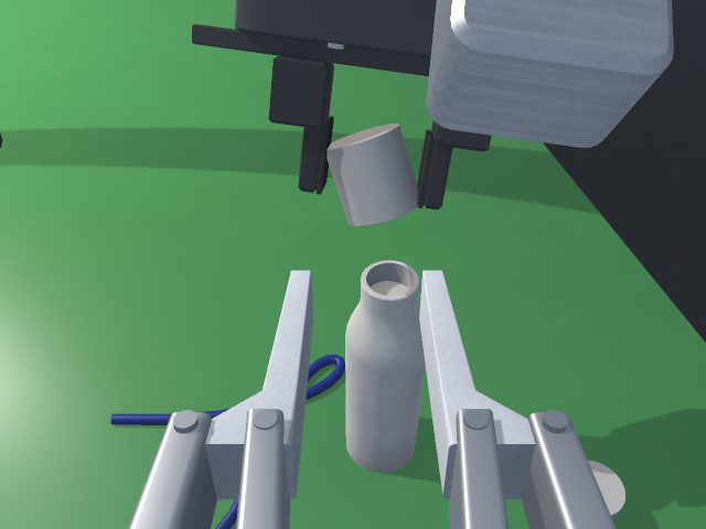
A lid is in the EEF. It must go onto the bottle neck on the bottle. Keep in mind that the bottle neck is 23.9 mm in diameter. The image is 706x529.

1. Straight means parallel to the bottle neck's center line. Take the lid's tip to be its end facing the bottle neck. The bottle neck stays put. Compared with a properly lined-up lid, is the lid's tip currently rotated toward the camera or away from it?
The tip is rotated 21° toward the camera.
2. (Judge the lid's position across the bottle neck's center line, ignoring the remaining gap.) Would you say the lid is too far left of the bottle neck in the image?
Yes
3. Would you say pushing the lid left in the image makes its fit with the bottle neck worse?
Yes
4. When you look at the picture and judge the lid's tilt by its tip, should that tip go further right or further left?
The tip should go further left.
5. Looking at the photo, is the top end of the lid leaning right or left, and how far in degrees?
Left, 19°
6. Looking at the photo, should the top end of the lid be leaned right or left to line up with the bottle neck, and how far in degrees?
Right, 19°
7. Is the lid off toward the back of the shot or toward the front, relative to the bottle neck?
Toward the front
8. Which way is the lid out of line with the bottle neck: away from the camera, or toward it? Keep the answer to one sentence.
It is out of line toward the camera.
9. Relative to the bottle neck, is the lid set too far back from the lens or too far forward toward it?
Too far forward toward the lens, 3.1 mm.
